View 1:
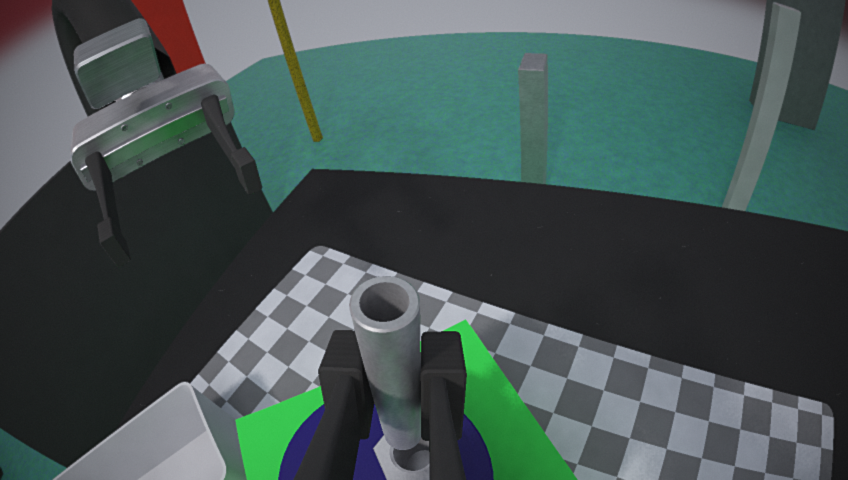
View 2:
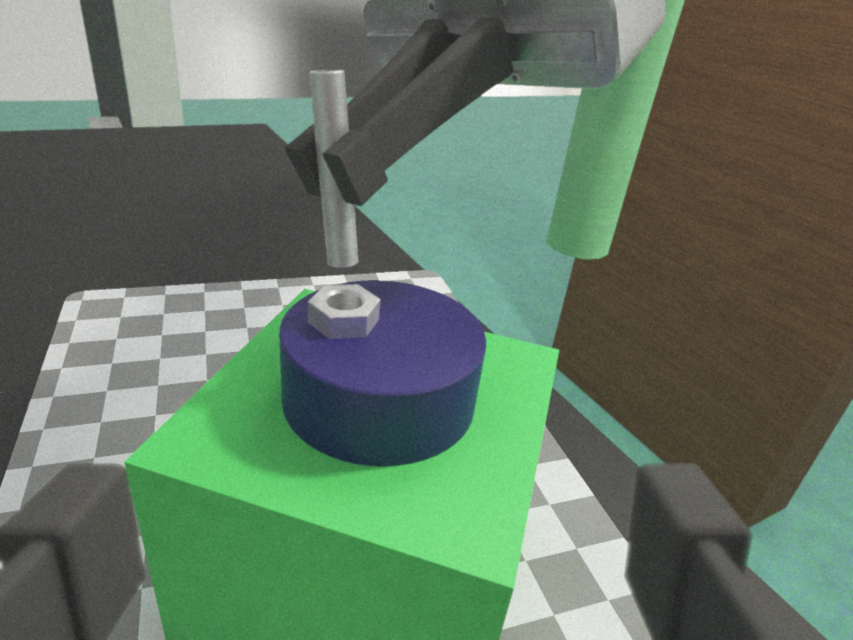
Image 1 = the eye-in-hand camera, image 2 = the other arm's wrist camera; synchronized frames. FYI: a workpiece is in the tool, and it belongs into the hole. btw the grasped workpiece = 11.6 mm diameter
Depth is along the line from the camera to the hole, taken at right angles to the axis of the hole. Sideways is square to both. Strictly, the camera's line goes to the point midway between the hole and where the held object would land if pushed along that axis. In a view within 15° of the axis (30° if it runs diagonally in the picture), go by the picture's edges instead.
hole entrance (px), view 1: [412, 450]
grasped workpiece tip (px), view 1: [402, 432]
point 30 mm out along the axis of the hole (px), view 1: [393, 423]
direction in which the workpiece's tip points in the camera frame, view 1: [0.00, 0.73, 0.68]
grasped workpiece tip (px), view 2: [343, 262]
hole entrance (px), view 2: [344, 299]
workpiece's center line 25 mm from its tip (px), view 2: [337, 196]
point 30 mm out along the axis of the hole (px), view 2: [346, 229]
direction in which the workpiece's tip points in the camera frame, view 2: [0.02, 0.90, 0.44]
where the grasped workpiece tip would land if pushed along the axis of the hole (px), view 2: [341, 300]
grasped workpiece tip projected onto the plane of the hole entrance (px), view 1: [413, 447]
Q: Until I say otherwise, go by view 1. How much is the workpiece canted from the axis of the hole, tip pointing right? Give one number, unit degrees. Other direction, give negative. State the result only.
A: -8
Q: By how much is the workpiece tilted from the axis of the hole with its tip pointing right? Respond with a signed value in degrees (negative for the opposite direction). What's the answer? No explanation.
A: -8
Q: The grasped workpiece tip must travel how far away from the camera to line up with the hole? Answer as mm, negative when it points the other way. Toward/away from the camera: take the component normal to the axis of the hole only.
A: -1.1
